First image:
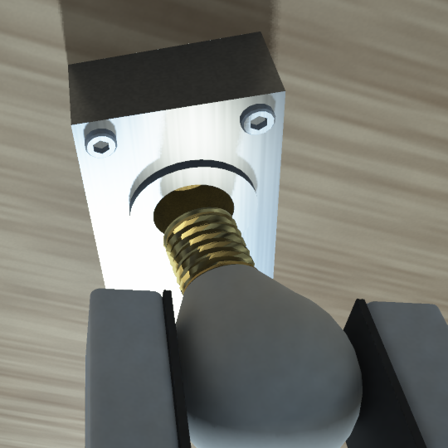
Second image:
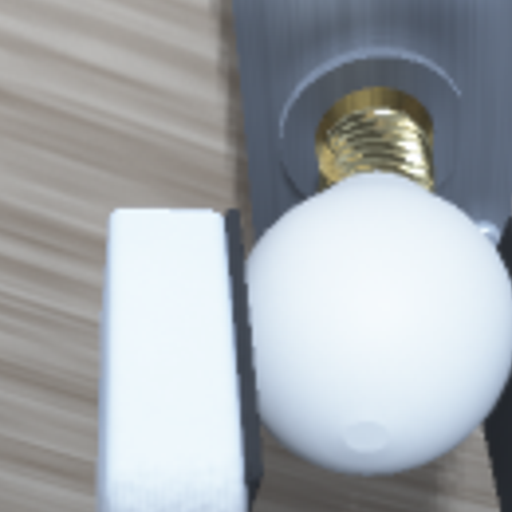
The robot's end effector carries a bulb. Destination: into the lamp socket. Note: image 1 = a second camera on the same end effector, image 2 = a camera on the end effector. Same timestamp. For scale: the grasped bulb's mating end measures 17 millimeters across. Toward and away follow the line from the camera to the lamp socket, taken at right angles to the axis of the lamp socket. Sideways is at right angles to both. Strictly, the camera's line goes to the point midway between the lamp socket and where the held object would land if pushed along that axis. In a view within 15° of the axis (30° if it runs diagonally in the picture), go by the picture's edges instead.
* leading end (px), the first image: x=197, y=230
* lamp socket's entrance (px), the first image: x=193, y=213
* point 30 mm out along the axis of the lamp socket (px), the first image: x=216, y=320
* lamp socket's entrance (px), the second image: x=374, y=139
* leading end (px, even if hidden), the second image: x=377, y=153
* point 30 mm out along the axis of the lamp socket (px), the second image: x=403, y=270
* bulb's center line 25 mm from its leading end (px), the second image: x=375, y=261
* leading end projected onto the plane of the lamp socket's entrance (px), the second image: x=373, y=135
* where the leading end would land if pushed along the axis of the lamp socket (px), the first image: x=194, y=215

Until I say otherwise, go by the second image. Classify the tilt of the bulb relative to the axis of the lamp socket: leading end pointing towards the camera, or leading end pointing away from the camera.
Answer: away

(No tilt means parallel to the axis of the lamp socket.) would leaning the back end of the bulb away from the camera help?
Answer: yes

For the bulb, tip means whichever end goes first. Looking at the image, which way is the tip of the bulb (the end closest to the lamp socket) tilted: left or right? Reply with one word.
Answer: right

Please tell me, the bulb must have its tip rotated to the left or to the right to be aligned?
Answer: To the left.

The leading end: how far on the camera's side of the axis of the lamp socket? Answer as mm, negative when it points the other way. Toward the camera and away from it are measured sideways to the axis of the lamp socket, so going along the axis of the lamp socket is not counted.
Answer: +1

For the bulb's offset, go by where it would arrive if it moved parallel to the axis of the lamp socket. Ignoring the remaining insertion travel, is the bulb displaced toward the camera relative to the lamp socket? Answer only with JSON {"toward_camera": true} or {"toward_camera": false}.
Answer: {"toward_camera": true}

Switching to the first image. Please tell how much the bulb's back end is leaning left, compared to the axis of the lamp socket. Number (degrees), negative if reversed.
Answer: -8
